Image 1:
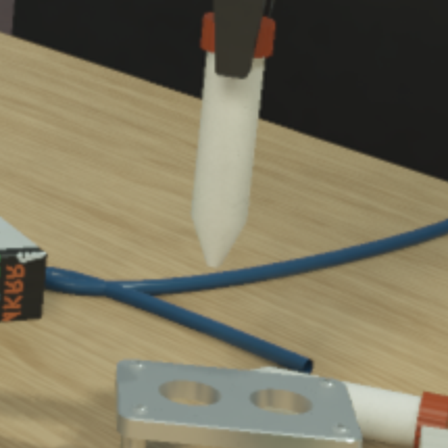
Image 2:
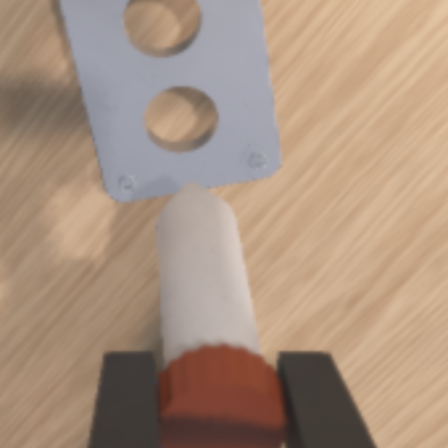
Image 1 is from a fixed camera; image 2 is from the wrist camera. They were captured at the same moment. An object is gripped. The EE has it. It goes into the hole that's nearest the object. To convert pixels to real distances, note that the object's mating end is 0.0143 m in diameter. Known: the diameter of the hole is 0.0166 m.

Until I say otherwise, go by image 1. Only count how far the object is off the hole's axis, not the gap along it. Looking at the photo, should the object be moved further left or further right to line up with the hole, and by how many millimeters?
Further left, 2.7 mm
